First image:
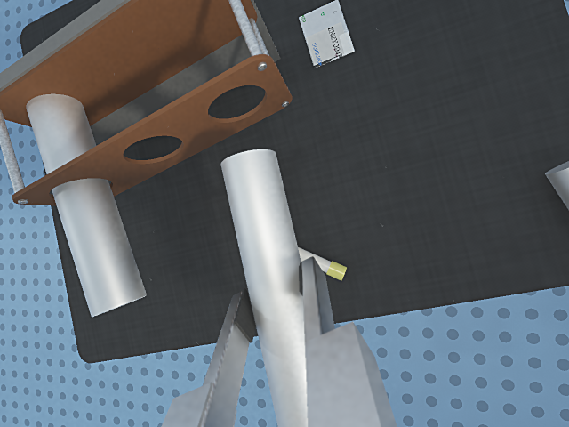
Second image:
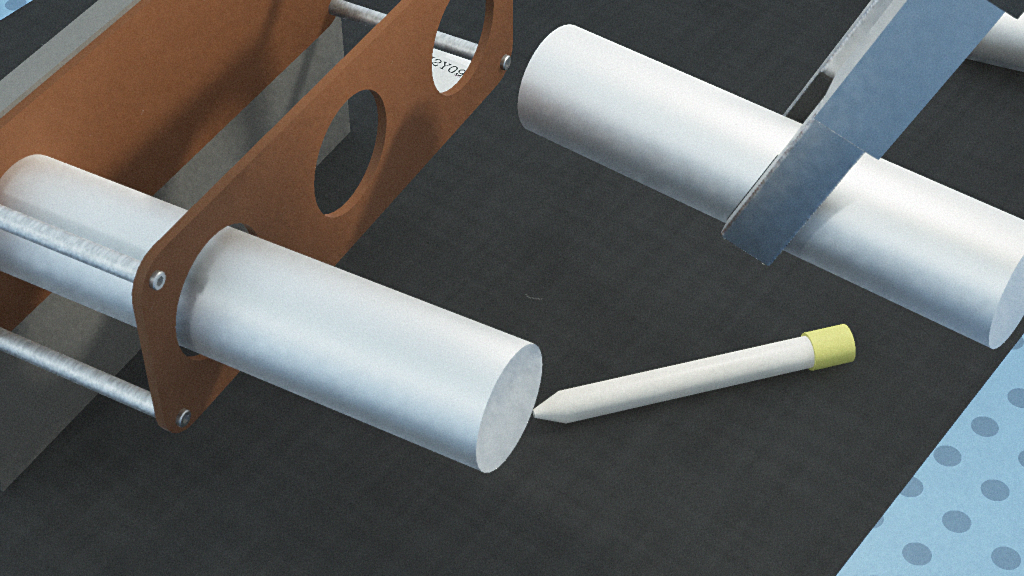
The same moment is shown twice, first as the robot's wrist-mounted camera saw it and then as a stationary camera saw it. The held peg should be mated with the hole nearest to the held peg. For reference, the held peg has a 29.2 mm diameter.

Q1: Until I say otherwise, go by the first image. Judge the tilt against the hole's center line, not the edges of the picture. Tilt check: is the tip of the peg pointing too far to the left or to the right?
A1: right

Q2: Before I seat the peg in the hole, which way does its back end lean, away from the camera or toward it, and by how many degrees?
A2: Away from the camera, by 2 degrees.

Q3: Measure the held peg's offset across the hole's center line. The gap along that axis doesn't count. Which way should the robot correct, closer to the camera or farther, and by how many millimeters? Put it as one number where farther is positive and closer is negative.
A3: -1 mm

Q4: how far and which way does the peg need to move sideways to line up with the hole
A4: 5 mm right

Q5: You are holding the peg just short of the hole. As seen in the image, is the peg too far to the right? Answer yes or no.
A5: No
